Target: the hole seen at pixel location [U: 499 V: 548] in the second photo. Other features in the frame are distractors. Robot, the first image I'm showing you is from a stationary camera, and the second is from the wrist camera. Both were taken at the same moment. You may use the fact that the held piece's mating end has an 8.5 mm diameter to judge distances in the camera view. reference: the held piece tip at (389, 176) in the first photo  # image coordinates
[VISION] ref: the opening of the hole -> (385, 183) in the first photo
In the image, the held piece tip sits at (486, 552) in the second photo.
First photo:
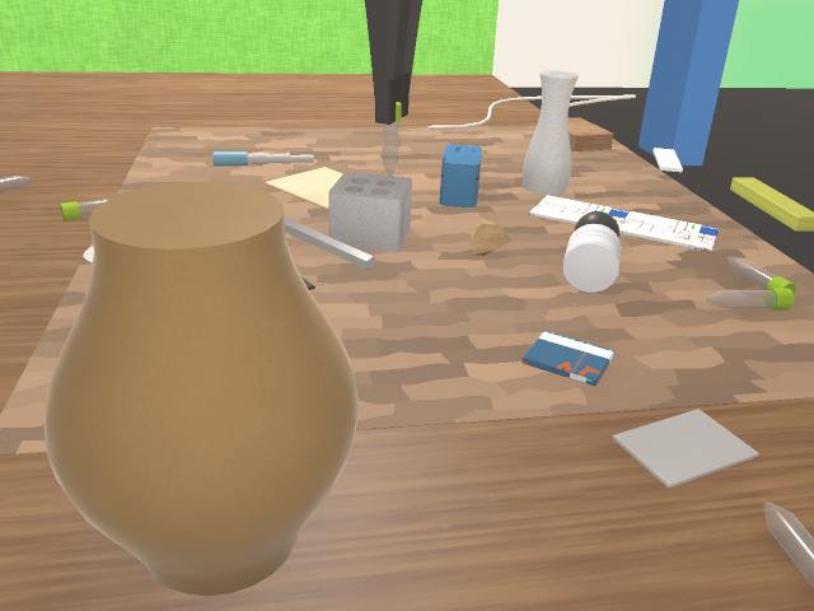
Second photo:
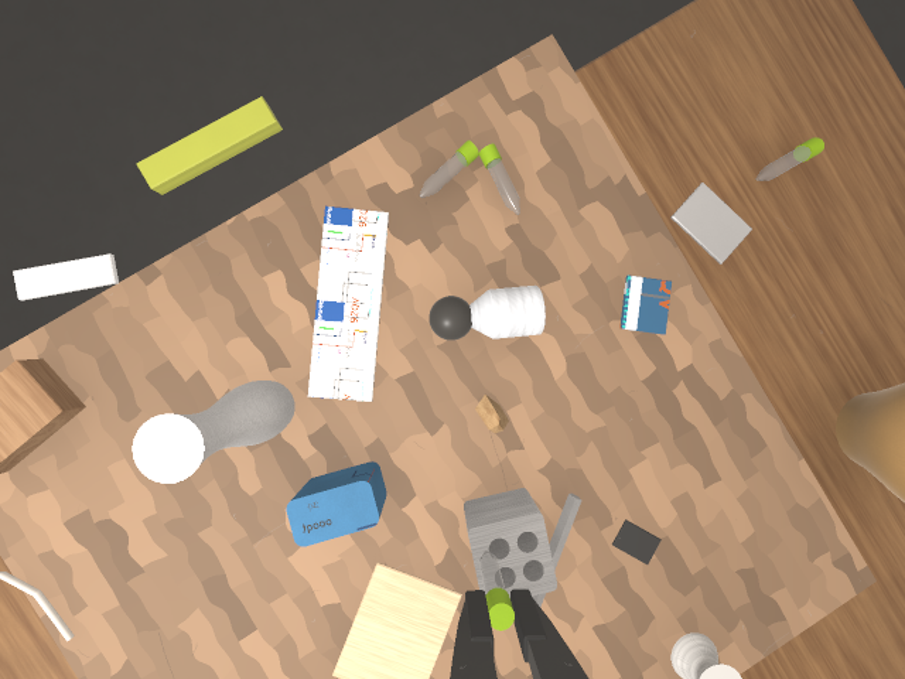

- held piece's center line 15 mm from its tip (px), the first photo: (390, 150)
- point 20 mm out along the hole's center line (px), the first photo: (386, 148)
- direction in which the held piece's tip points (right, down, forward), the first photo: [-0.04, 0.89, 0.45]
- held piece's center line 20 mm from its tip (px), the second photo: (492, 580)
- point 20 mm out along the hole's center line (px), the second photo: (507, 575)
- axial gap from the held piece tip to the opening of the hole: 2 mm
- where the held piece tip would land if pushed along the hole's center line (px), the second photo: (485, 550)
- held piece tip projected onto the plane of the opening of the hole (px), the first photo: (389, 179)
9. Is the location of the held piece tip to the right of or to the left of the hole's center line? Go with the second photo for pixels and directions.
left
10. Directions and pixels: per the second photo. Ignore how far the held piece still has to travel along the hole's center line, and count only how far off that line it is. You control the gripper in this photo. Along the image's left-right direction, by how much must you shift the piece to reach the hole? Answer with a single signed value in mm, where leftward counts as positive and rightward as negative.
-7 mm
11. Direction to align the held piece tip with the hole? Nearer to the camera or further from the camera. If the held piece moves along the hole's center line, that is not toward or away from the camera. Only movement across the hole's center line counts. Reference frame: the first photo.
nearer
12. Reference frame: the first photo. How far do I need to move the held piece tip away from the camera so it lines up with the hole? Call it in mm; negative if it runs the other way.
-6
